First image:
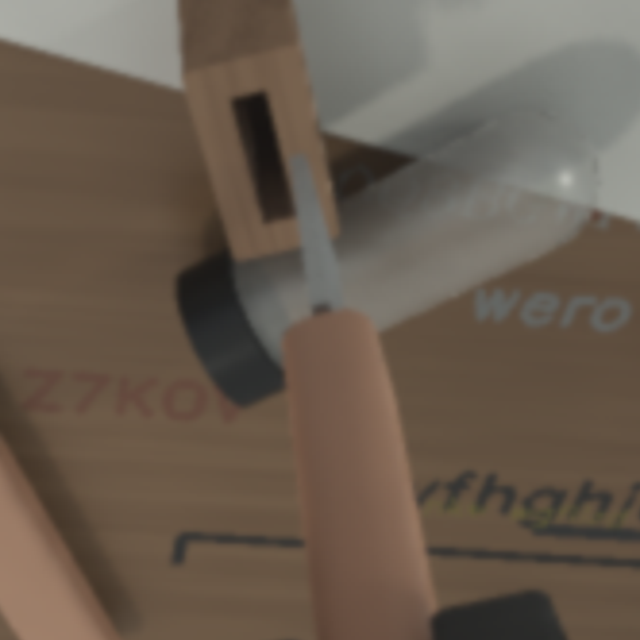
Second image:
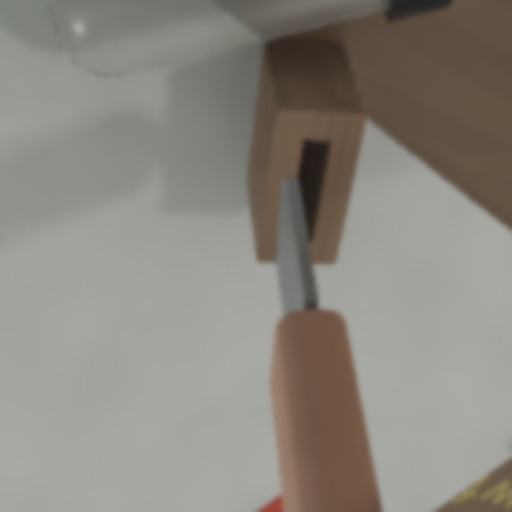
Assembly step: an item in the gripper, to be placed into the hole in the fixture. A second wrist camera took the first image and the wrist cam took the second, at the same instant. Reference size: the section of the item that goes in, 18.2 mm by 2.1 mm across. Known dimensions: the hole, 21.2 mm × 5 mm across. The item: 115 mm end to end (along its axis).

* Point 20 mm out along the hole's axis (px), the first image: [275, 248]
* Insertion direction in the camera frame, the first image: [-0.02, -0.73, 0.68]
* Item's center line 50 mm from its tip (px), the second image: [313, 397]
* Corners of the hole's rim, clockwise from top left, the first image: [229, 99], [266, 89], [297, 216], [263, 224]
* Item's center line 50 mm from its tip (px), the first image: [347, 426]
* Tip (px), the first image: [308, 179]
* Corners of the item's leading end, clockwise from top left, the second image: [281, 178], [287, 178], [283, 214], [277, 214]

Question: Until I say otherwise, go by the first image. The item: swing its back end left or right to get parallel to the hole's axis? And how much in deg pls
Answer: Right, 0.2°

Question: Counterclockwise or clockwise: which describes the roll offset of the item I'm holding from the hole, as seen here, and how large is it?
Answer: Counterclockwise, 2.8°.

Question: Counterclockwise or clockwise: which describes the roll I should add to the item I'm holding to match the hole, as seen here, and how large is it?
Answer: Clockwise, 2.8°.
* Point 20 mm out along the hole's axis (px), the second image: [321, 257]

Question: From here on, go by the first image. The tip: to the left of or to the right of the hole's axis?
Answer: Right
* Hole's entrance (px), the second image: [308, 192]
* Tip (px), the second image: [282, 196]
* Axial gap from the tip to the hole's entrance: 4.5 mm
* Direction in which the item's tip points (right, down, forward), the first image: [-0.01, -0.70, 0.71]

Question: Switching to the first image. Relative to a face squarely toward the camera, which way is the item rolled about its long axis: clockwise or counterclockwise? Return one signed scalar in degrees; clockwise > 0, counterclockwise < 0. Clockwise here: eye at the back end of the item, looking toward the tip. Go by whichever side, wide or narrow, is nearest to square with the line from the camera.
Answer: -6.2
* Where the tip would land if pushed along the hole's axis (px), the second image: [280, 183]
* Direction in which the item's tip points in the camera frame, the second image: [-0.02, -0.76, 0.65]

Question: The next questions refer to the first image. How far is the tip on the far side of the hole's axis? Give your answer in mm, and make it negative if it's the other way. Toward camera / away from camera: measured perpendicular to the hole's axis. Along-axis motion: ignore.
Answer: +1.4

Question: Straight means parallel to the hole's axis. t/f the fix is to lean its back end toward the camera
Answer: false

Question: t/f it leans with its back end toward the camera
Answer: true
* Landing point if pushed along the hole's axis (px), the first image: [305, 161]
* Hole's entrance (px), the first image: [264, 160]
